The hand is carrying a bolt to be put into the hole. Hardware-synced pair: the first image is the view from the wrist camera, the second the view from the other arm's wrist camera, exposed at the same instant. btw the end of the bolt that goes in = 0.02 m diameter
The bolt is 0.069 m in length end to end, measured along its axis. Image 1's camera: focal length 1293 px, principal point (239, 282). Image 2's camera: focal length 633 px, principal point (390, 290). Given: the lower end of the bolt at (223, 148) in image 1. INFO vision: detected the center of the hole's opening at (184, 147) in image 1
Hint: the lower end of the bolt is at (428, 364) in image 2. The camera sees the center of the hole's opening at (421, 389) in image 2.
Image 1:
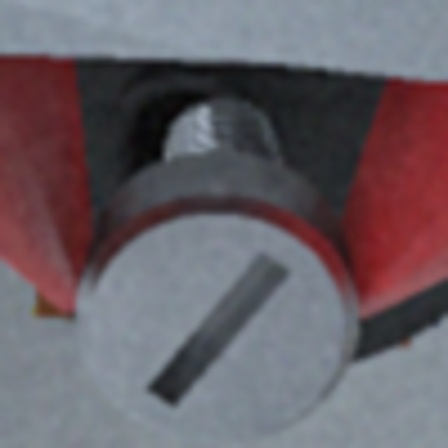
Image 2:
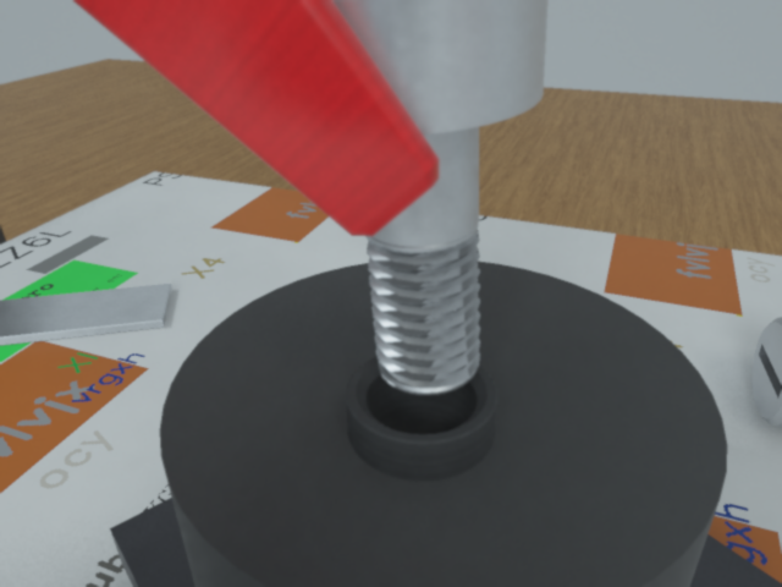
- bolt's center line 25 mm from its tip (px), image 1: (221, 202)
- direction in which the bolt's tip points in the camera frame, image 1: [0.00, -0.44, 0.90]
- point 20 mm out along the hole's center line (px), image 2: (422, 295)
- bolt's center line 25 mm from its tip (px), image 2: (422, 249)
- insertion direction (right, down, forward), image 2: [0.01, 0.87, 0.50]
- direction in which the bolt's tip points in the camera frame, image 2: [0.07, 0.85, 0.52]
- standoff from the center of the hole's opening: 1 mm
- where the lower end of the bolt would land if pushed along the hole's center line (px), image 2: (428, 367)
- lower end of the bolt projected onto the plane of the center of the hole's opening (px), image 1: (223, 146)

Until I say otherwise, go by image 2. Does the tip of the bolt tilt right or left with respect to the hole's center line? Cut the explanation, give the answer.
right

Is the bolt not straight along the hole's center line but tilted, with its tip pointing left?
no

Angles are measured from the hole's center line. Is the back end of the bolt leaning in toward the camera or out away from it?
toward

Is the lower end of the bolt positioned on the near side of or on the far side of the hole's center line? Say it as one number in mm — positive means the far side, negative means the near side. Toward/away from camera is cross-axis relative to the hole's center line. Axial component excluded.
+7

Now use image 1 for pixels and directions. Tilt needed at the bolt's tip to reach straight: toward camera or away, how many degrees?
Toward, 3°

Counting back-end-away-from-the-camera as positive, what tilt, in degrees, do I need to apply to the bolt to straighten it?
3 degrees

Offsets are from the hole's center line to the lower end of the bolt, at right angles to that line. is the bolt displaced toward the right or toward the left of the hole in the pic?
toward the right
